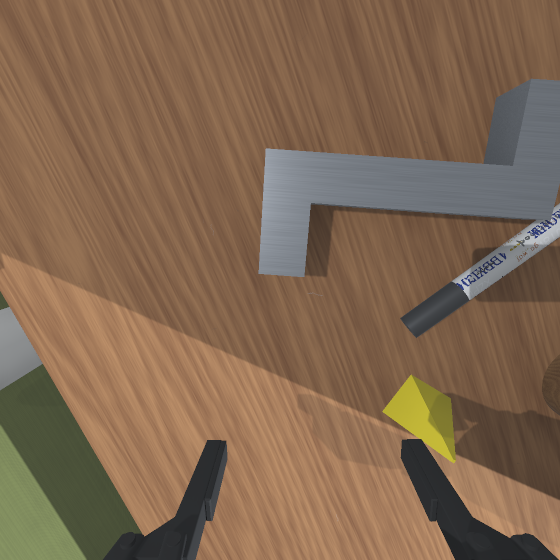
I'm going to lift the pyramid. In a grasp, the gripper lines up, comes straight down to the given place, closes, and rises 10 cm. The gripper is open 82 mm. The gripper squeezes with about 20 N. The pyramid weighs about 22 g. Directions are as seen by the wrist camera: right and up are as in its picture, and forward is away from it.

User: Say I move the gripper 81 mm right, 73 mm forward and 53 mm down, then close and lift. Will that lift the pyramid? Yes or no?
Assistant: No

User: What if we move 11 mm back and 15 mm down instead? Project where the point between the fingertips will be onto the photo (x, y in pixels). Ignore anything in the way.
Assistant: (315, 495)

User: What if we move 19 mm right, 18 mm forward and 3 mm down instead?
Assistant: (346, 437)

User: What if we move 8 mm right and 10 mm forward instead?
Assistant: (327, 438)

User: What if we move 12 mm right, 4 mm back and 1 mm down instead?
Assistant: (339, 455)

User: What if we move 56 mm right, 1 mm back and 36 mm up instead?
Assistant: (432, 372)

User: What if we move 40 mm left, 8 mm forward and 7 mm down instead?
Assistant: (232, 454)

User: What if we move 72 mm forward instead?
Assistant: (302, 394)
